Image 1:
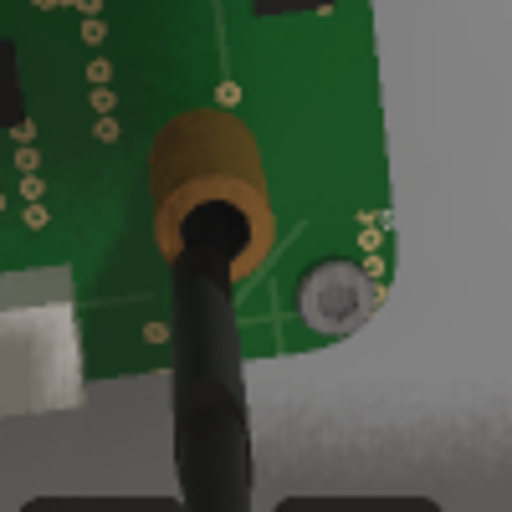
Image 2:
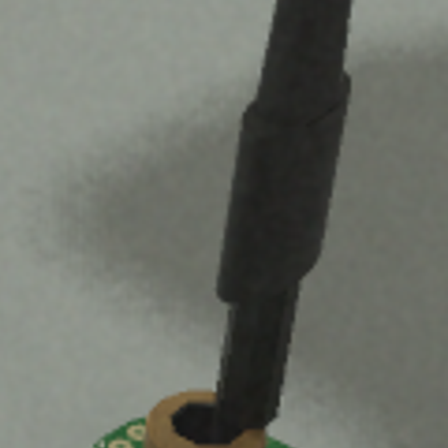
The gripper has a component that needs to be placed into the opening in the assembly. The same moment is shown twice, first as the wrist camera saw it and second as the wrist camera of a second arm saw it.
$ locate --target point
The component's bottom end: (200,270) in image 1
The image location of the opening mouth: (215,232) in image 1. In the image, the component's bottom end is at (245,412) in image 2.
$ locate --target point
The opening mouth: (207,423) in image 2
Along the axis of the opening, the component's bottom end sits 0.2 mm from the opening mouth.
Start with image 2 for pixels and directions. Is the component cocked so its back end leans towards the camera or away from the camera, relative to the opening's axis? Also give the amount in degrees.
Towards, 1°
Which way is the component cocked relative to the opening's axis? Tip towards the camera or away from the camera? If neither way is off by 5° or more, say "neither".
neither
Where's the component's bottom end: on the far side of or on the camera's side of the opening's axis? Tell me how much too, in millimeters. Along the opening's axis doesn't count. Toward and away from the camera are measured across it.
Far side, 1.7 mm
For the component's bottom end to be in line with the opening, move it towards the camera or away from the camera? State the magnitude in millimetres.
Towards, 1.7 mm
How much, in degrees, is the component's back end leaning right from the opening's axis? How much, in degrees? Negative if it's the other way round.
1
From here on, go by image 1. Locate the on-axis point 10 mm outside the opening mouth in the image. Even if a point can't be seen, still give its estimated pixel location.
(224,293)
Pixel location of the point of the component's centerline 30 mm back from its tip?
(215,487)
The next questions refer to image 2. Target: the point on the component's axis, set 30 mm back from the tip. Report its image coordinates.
(304,58)
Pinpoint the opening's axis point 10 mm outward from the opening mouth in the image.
(222,310)
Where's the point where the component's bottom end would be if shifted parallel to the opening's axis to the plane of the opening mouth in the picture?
(244,414)
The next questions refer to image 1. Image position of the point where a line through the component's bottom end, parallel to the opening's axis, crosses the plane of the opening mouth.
(200,269)
